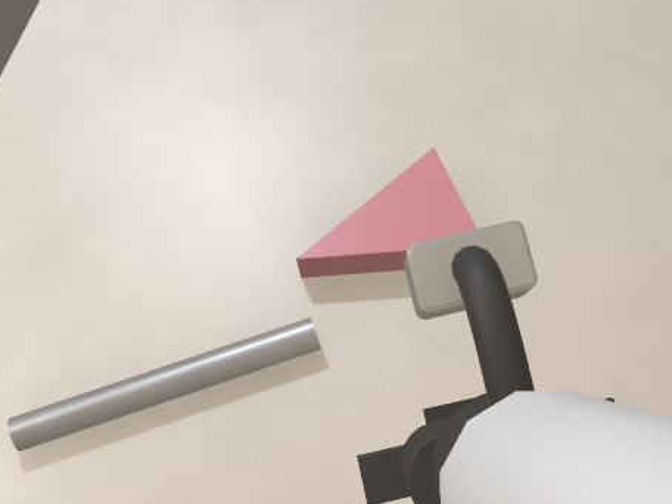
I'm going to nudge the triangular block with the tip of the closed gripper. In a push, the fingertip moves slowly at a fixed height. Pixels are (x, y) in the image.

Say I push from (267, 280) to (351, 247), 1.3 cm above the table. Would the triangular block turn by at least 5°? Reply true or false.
false
